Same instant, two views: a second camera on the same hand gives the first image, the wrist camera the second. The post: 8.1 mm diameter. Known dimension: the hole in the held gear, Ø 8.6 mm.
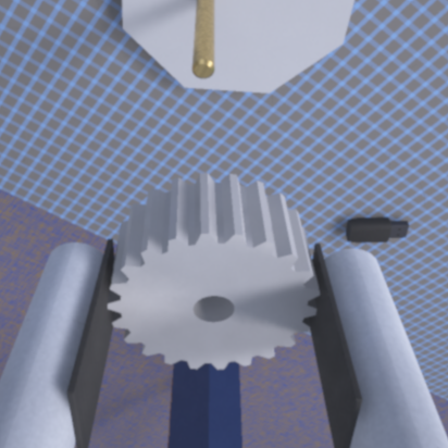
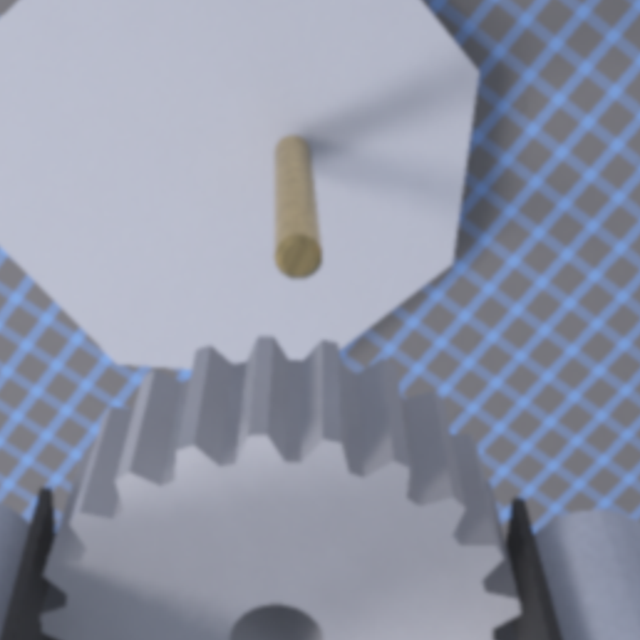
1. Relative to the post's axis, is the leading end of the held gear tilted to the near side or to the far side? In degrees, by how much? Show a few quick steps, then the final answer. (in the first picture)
Leading end at (211, 245)
10 mm back along its center line: (212, 279)
If it were straight, that would be at (211, 281)
The difference has a component of 1.8 px to the near side
At about 2.81 px/mm, that's 1.8 / 2.81 = 0.6 mm
Its rear end leans asin(0.6 / 10) = 3° that way, so its leading end points to the far side
Answer: far side, 3°
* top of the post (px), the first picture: (203, 71)
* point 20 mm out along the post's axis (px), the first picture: (202, 103)
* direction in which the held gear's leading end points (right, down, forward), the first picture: [-0.01, -0.57, 0.82]
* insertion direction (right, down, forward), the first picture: [0.02, -0.62, 0.79]
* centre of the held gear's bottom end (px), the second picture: (281, 522)
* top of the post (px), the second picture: (298, 259)
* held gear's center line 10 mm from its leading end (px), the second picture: (279, 585)
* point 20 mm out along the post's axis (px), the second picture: (301, 305)
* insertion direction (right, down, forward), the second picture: [0.01, -0.34, 0.94]
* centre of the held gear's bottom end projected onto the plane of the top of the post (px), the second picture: (278, 258)
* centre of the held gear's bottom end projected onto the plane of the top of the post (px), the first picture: (212, 71)
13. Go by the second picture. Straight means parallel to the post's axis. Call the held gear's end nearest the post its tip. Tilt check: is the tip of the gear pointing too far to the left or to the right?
right
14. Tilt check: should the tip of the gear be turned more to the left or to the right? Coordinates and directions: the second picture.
left
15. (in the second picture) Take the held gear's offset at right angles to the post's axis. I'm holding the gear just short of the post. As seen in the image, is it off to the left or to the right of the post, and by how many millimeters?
To the left, 3.3 mm
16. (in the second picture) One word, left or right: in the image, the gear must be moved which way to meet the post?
right
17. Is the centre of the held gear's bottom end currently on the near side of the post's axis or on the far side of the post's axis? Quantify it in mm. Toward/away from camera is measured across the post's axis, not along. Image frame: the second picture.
near side, 0.2 mm
